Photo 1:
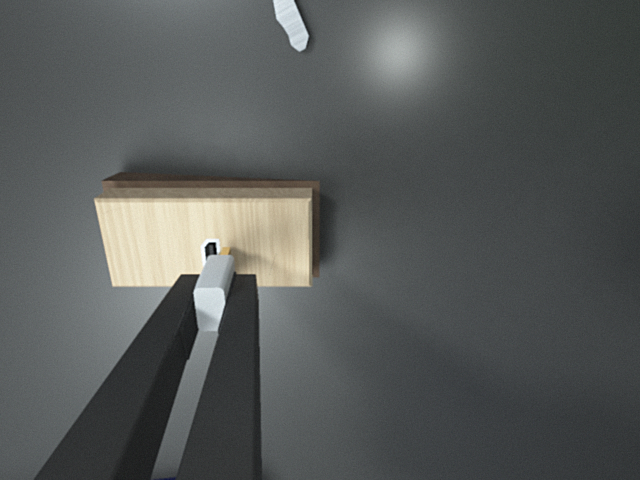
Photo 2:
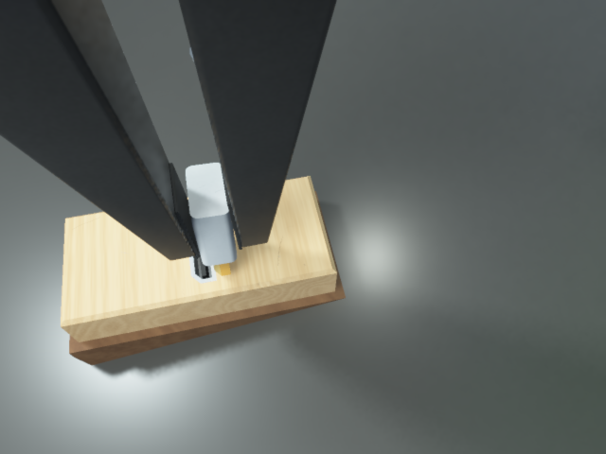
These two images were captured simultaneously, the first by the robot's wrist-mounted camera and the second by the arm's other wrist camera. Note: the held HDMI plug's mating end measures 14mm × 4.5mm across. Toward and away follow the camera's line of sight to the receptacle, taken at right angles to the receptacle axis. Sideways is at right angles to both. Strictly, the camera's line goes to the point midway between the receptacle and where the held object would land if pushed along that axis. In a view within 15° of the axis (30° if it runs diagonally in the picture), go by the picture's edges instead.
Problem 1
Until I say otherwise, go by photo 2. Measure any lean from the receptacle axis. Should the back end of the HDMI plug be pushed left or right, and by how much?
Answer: Left, 3°
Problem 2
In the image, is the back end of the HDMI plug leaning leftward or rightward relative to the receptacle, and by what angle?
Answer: Rightward, 3°
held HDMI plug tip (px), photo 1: (226, 263)
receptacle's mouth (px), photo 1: (211, 258)
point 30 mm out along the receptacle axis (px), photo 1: (190, 299)
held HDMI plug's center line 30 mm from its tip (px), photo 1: (212, 305)
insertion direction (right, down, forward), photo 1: [0.00, -0.39, 0.92]
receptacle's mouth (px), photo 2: (201, 257)
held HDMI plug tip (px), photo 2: (220, 255)
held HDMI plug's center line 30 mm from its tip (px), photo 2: (208, 195)
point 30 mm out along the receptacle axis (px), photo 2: (179, 200)
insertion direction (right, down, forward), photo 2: [0.01, 0.52, 0.85]
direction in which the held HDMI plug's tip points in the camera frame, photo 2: [-0.04, 0.53, 0.85]
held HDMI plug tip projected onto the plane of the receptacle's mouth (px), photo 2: (221, 257)
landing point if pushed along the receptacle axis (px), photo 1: (226, 261)
